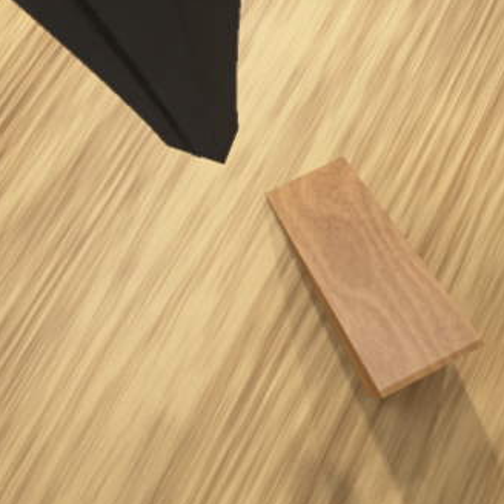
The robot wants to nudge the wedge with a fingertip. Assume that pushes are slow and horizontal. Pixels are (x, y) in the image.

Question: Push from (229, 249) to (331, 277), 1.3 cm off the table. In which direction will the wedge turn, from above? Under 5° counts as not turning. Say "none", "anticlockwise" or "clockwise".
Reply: clockwise
